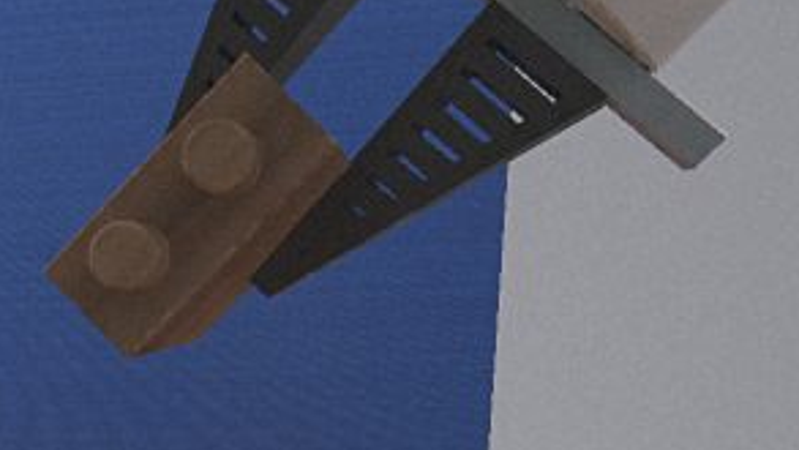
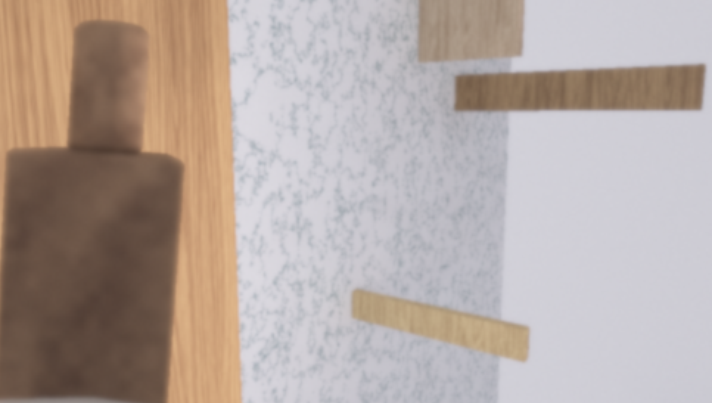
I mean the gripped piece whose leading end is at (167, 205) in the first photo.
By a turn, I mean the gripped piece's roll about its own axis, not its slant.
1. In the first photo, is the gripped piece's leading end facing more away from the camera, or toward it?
Toward
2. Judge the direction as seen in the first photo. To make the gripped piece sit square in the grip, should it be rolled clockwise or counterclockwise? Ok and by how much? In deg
Counterclockwise, 3 degrees
